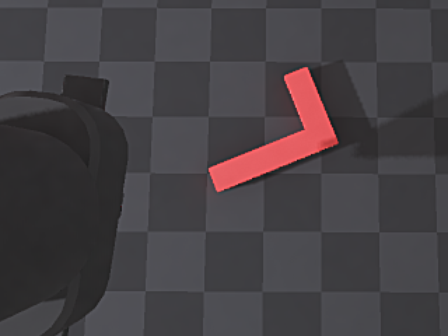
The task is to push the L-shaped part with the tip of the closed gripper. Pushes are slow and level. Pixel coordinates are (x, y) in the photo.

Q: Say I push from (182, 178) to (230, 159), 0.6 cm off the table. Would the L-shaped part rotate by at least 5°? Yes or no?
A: No

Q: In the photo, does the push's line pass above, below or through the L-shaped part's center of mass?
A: Through it

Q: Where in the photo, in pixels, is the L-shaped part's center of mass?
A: (284, 138)

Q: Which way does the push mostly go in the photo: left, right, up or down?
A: right
